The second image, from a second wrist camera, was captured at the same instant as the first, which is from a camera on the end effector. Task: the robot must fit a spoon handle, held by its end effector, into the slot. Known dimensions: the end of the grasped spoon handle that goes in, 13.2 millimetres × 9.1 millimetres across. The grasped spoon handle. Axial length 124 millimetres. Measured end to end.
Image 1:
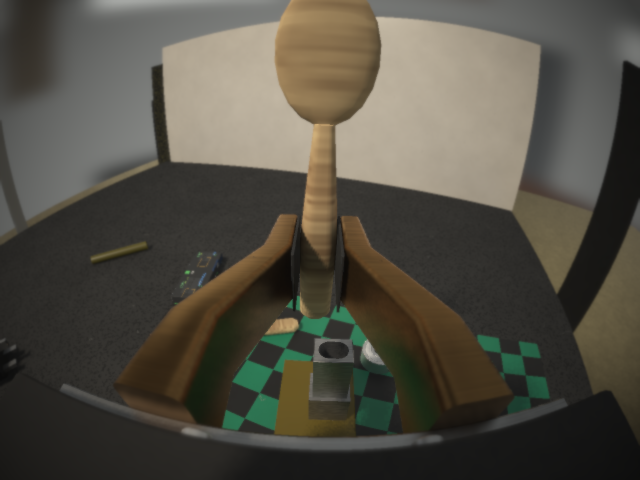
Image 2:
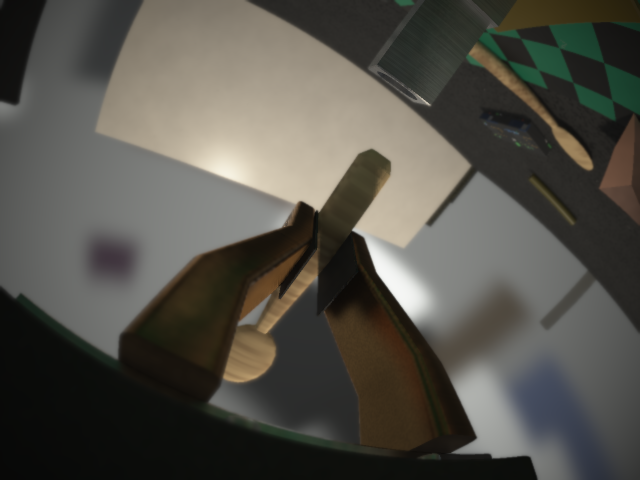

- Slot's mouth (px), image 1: x=333, y=349
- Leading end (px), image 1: x=314, y=314
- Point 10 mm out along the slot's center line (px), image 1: x=335, y=336
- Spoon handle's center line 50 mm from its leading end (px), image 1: x=319, y=222
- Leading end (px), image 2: x=381, y=155
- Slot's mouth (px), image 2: x=397, y=85
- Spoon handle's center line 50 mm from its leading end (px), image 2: x=302, y=269
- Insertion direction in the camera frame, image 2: [0.53, -0.73, -0.44]
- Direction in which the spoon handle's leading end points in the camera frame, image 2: [0.54, -0.78, -0.31]
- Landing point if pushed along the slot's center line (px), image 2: x=418, y=103
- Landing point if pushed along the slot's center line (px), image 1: x=314, y=344
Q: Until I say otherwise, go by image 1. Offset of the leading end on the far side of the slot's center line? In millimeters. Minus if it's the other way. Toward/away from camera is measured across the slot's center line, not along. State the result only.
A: 2.9
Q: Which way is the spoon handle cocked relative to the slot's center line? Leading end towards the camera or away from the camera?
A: Away
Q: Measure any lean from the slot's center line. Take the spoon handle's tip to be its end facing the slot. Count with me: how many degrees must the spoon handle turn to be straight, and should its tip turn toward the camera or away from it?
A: 8.1 degrees, toward the camera.
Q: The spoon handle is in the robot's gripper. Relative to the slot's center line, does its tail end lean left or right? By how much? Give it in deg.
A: Right, 1.4°
